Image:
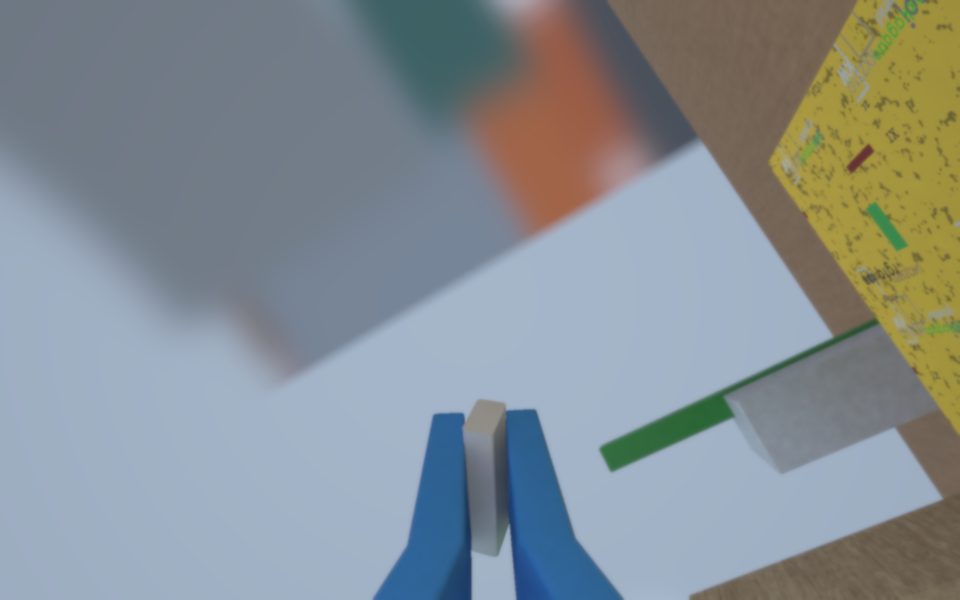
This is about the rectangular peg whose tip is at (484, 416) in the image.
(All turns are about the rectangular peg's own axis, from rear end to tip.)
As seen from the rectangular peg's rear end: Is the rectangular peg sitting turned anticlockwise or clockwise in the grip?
anticlockwise

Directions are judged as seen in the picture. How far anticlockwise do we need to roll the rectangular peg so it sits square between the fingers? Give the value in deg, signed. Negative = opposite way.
19

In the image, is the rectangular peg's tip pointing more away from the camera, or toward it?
toward
